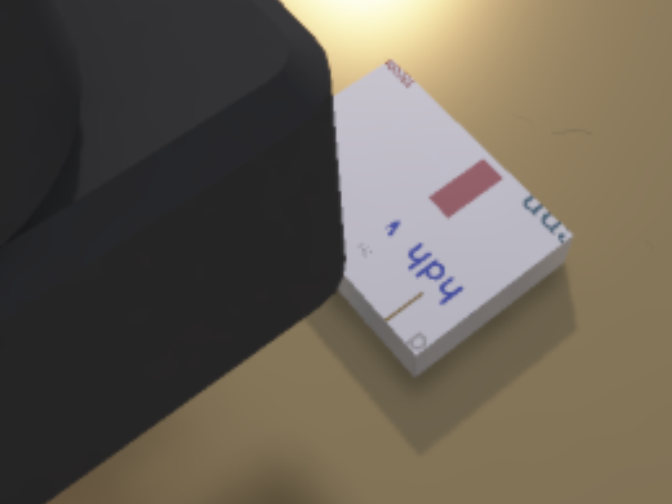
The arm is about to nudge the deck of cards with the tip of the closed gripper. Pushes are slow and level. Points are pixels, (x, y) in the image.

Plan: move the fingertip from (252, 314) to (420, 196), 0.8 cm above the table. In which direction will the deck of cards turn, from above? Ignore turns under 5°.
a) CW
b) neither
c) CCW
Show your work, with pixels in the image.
In the image, it goes mostly right.
The center of mass is at (402, 209).
The push's line passes through the center of mass.
Pushing right, through the center of mass, slides it with almost no turn.
Answer: b
